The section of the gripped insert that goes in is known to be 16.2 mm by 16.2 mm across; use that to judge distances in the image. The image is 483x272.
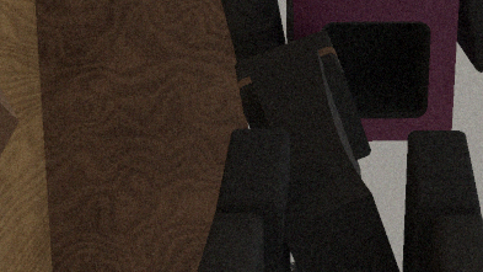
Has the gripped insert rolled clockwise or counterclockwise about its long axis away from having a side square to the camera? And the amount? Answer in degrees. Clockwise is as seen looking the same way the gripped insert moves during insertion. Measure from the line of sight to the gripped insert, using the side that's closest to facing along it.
3.2° counterclockwise

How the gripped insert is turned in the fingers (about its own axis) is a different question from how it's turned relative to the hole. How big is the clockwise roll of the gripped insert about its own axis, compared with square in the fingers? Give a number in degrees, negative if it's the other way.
-18.1

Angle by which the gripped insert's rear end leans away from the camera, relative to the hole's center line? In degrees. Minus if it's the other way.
-0.9

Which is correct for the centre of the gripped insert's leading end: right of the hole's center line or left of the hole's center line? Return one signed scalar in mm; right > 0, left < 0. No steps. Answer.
-14.2

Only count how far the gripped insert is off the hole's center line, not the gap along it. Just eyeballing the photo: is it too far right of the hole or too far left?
It's too far left.

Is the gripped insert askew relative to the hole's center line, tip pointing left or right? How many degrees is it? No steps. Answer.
8.8° left

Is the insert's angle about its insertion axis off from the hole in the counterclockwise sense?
Yes.

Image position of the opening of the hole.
(374, 71)

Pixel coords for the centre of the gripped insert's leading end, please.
(292, 77)

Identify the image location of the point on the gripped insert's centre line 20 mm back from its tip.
(310, 138)

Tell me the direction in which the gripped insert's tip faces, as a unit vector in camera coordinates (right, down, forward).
[-0.21, -0.31, 0.93]

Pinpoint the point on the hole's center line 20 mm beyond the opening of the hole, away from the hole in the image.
(383, 134)

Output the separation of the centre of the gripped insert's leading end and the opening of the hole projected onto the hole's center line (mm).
1.3

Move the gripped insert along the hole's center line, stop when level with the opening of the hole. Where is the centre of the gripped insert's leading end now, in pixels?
(292, 73)

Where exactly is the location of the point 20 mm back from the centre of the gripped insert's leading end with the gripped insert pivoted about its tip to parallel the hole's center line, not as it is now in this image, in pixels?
(290, 142)
